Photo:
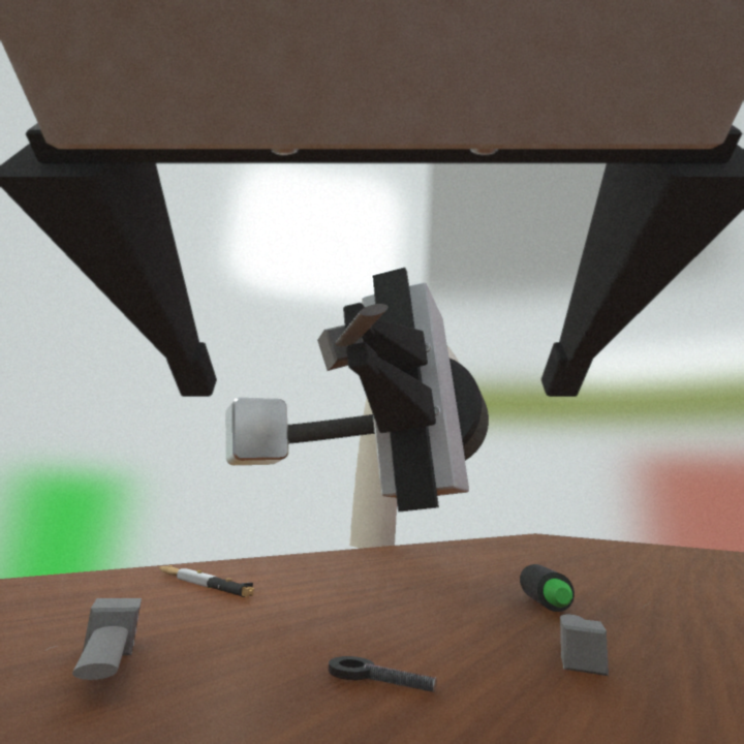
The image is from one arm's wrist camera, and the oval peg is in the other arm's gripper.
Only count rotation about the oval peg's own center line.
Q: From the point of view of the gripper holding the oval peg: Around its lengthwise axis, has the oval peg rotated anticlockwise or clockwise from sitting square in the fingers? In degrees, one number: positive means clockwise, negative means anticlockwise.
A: 15
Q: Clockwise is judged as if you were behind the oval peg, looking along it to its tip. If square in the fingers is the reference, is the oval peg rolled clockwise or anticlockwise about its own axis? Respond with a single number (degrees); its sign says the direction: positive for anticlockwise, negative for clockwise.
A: -15
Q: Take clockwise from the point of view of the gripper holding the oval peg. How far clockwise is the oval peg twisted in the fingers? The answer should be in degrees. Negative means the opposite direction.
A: 15
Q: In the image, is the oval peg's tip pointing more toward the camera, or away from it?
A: Toward
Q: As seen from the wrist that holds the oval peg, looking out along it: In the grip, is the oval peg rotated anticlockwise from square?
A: No
